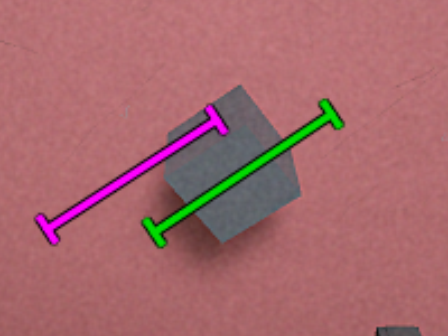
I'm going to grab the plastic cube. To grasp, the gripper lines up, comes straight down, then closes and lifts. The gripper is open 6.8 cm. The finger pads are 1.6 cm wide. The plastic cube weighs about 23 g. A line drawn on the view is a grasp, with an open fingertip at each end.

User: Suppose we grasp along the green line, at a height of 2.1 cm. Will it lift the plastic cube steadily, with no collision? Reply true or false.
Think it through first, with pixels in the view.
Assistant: Open fingertips: (154, 232) and (331, 114)
Way in: clear.
The fingers overlap it by 0.9 cm from their tips.
Width at the pads: 2.9 cm
Once gripped, the pads press on it head-on.
Weight: about 23 g
Center of mass: (231, 162), 0.2 cm horizontally from the middle of where it's gripped
The pads can hold that.
Answer: true
